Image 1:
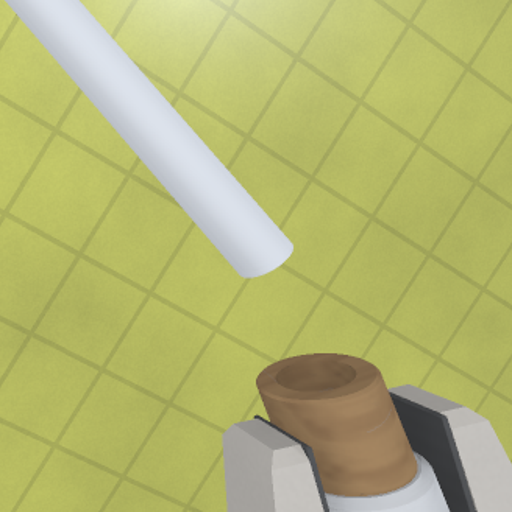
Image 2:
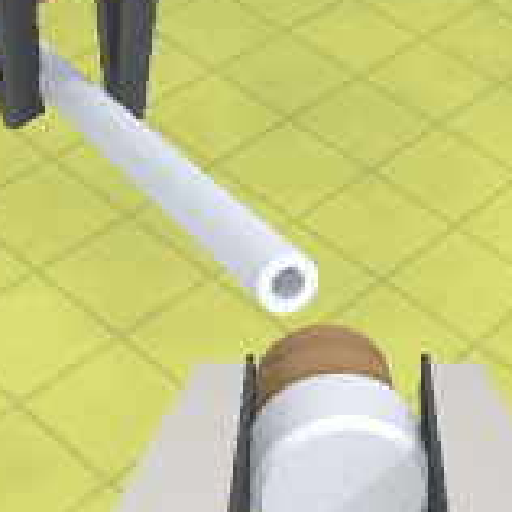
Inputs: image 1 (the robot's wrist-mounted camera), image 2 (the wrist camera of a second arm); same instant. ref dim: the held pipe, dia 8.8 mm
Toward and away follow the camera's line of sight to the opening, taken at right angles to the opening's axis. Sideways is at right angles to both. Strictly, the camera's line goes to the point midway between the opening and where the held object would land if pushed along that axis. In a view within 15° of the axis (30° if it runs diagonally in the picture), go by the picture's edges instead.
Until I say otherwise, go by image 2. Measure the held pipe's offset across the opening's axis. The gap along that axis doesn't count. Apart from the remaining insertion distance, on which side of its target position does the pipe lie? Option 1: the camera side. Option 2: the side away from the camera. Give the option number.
1
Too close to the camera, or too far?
Too close.
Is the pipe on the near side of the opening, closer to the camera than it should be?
Yes
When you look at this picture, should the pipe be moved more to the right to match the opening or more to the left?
right
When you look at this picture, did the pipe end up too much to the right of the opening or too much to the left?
left
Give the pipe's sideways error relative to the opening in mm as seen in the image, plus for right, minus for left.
-2.1 mm
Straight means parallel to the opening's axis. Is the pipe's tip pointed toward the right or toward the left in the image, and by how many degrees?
Toward the right, 20°
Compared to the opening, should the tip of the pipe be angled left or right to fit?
Left.
